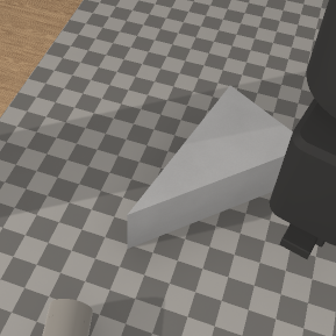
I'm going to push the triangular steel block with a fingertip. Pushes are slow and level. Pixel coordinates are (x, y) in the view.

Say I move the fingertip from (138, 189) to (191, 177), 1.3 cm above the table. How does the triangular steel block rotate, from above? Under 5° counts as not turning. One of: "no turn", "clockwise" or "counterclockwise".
counterclockwise
